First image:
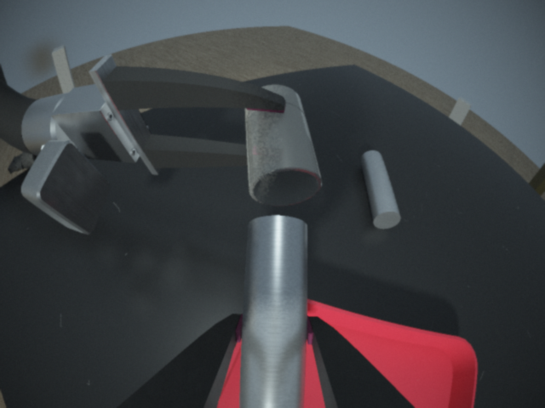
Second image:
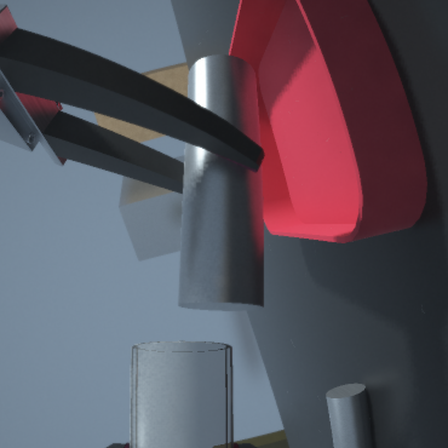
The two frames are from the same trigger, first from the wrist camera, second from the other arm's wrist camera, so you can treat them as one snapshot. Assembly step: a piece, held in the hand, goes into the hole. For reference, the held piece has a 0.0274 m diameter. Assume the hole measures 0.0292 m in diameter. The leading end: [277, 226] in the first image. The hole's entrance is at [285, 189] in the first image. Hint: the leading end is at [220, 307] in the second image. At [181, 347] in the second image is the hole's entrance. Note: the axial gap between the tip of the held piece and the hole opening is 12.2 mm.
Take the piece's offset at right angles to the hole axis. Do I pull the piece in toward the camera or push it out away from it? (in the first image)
Pull it in toward the camera, 12.1 mm.
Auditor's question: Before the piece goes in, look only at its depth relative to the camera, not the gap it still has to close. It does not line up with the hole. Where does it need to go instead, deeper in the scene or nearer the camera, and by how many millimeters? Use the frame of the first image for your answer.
Nearer the camera, 12.1 mm
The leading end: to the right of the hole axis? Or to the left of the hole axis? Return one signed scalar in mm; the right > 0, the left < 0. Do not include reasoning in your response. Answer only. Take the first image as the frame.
-5.9
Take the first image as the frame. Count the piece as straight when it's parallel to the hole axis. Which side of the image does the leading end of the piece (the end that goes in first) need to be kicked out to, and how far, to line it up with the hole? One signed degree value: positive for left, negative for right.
8°
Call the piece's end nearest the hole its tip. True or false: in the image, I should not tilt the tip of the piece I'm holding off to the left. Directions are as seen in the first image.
False
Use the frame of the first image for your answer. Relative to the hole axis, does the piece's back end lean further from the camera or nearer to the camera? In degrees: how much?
2 degrees further
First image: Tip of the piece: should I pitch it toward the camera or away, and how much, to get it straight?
Away, 2°
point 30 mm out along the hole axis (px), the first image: [295, 254]
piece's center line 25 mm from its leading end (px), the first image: [276, 280]
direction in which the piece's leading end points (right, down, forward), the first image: [0.03, -0.91, 0.42]
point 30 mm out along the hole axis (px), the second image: [181, 260]
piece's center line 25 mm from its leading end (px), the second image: [222, 231]
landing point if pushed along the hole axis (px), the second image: [221, 345]
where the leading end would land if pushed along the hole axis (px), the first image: [275, 203]
